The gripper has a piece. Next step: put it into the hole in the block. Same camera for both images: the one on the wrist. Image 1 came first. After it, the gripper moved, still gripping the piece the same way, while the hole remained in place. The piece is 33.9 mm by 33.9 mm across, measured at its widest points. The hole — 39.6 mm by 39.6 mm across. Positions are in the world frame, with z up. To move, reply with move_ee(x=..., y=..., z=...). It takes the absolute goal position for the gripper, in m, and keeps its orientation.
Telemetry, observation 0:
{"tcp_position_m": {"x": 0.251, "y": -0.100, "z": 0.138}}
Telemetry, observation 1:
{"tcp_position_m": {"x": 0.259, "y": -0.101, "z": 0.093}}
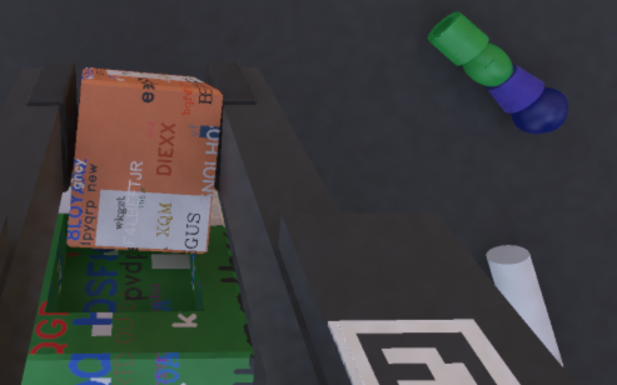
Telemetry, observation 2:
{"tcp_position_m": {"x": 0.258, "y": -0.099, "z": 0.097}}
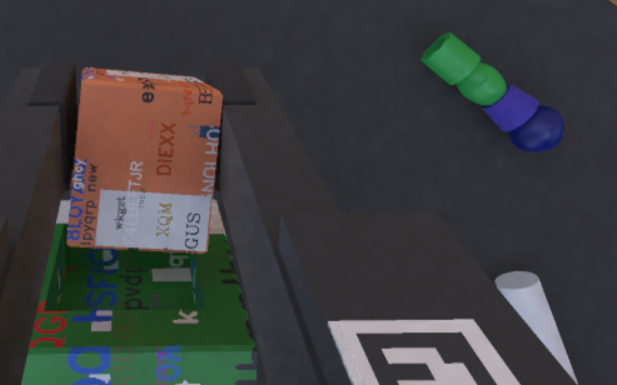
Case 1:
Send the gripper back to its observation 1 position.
move_ee(x=0.259, y=-0.101, z=0.093)
